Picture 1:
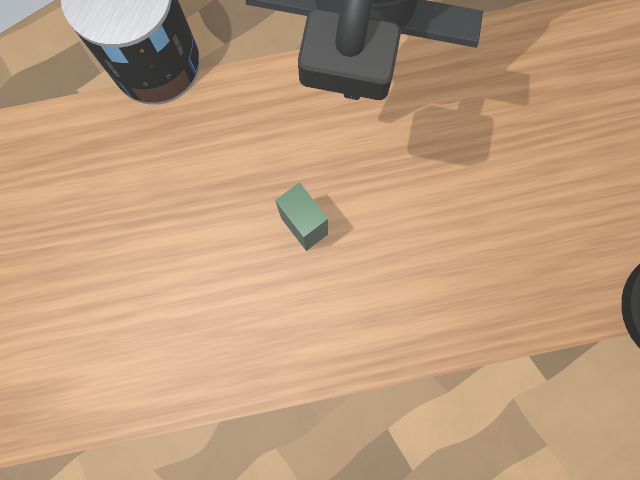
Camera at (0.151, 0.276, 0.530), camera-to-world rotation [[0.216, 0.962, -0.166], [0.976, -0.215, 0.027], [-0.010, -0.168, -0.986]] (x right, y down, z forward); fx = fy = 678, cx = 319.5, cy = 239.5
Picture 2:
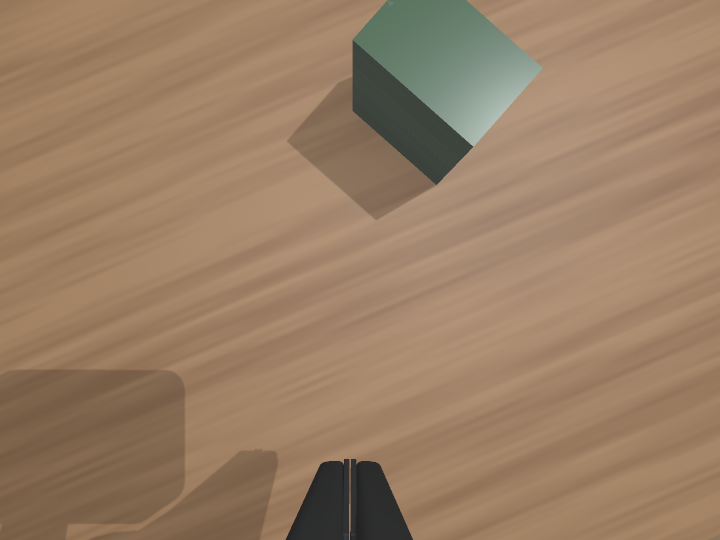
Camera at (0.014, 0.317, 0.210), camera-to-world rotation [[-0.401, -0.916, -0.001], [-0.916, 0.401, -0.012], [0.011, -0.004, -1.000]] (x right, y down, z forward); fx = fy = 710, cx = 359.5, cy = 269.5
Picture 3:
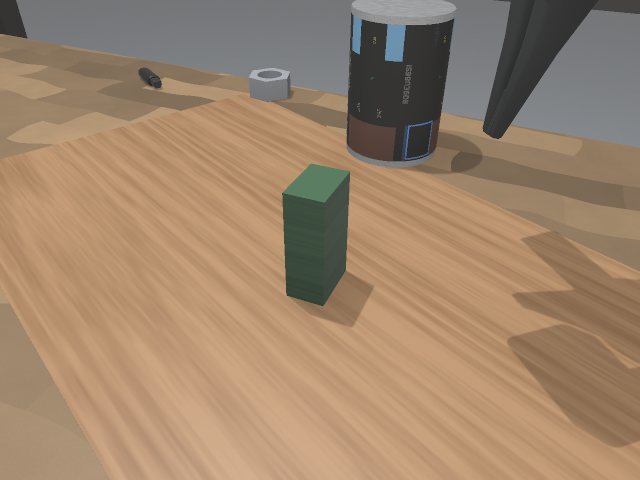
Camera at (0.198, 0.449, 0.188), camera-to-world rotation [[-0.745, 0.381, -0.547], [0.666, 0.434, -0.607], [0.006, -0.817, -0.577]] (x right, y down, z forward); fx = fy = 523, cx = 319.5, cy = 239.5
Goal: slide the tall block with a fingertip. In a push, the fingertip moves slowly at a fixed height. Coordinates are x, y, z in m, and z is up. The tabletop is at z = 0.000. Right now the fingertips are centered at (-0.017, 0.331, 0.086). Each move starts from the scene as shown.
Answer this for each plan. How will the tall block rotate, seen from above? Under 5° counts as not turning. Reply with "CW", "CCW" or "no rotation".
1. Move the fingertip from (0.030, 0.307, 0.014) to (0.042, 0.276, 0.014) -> CCW
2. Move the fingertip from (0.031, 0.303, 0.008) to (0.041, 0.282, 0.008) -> CCW
